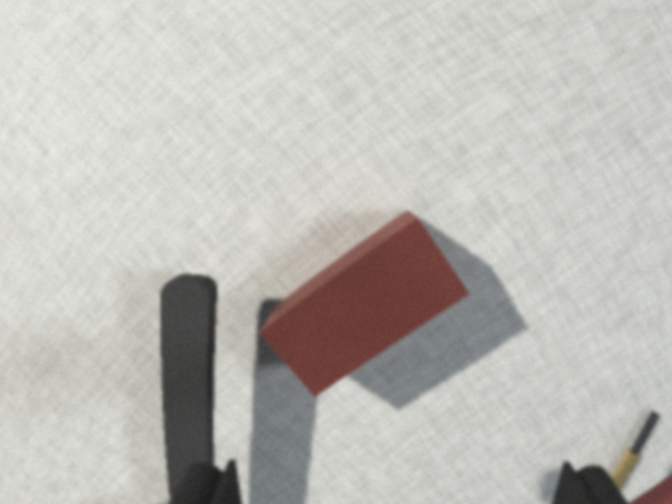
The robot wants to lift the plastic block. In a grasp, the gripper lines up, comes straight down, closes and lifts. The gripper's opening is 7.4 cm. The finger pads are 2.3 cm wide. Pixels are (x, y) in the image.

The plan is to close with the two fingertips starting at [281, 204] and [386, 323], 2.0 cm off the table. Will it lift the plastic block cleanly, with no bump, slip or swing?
No.
